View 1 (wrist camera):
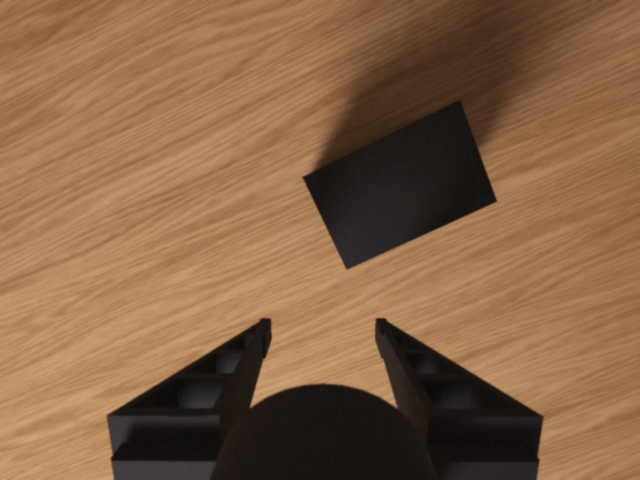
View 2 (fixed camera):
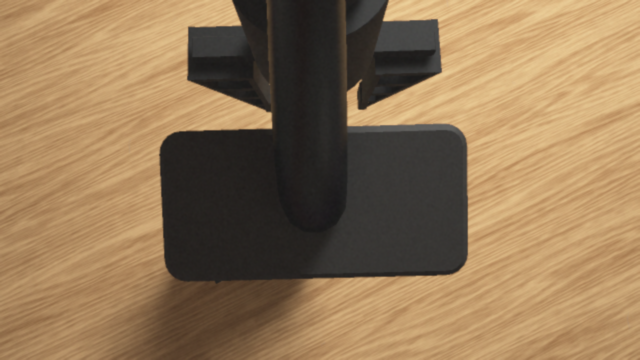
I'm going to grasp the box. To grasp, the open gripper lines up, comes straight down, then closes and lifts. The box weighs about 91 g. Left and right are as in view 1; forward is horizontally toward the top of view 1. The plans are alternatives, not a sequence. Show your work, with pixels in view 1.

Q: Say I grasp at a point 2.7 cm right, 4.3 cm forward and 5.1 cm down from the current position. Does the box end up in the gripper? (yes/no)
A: Open fingertips: (320, 235) and (403, 235)
Their height above the table: 3.1 cm
Way in: a finger hits the box at (419, 234).
Answer: no

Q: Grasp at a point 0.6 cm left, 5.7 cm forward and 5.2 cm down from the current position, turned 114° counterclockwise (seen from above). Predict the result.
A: Open fingertips: (297, 177) and (331, 252)
Their height above the table: 3.1 cm
Way in: a finger hits the box at (343, 262).
Answer: A finger hits the box on the way in.
